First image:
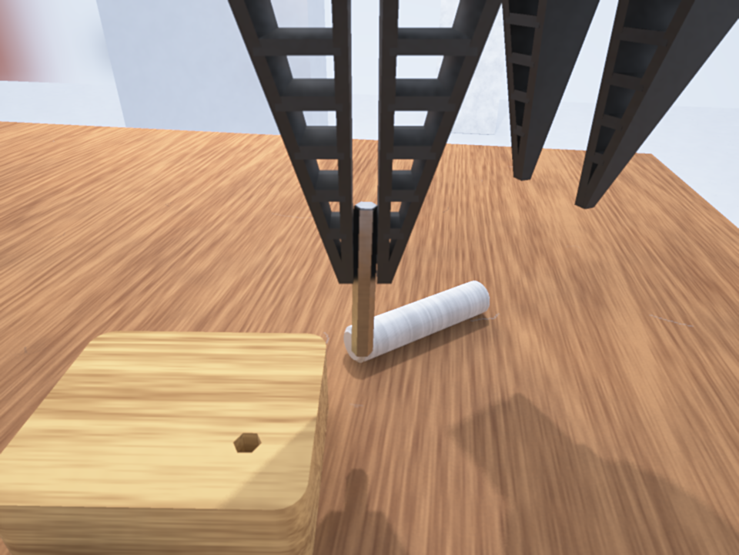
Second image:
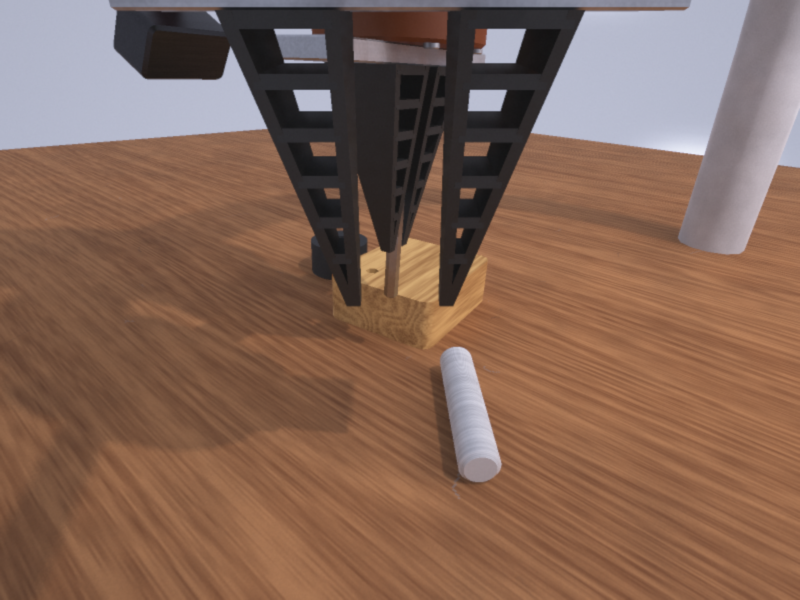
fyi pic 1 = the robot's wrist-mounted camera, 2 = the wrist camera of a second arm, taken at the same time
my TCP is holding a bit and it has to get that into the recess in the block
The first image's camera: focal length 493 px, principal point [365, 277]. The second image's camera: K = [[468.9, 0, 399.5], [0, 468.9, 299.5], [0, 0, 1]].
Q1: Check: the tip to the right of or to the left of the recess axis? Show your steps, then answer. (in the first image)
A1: Tip at [362, 351], recess at [247, 442]
Gap along the axis ≈ 4.9 mm
Pushed straight in, it lands at [362, 365]
Its miss has a component of 118.7 px right
Scale that way ≈ 3.84 px/mm
Offset = 118.7 / 3.84 = 30.9 mm
Final answer: Right
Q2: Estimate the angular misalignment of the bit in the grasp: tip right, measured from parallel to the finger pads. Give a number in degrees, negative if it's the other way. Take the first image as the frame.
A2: -2
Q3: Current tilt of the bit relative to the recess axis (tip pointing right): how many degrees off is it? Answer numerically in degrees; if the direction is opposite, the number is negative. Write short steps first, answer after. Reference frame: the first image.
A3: Tip at [362, 351]
30 mm back along its center line: [364, 255]
If it were straight, that would be at [362, 258]
The difference has a component of 3.0 px right
At about 3.92 px/mm, that's 3.0 / 3.92 = 0.8 mm
Its tail end leans asin(0.8 / 30) = 2° that way, so its tip points left
Final answer: -2
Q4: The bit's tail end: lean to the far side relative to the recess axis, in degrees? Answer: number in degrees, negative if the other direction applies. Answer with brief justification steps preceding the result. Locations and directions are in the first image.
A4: Tip at [362, 351]
30 mm back along its center line: [364, 255]
If it were straight, that would be at [362, 258]
The difference has a component of 2.2 px to the far side
At about 1.93 px/mm, that's 2.2 / 1.93 = 1.1 mm
Its tail end leans asin(1.1 / 30) = 2° that way, so its tip points to the near side
Final answer: +2
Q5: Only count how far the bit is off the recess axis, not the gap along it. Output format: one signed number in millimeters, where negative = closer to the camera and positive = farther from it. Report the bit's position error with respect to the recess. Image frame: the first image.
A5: 24.0
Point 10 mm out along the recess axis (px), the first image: [242, 412]
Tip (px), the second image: [390, 295]
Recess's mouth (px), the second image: [372, 270]
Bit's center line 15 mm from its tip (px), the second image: [392, 264]
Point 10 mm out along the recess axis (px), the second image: [372, 252]
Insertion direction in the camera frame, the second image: [-0.04, 0.89, 0.45]
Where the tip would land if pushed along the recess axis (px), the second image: [390, 305]
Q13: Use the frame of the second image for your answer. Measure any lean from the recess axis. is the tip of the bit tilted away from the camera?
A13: yes
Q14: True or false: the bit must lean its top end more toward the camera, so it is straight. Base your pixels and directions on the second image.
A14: False
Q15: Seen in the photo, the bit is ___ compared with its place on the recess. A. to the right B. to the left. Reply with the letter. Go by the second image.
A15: A
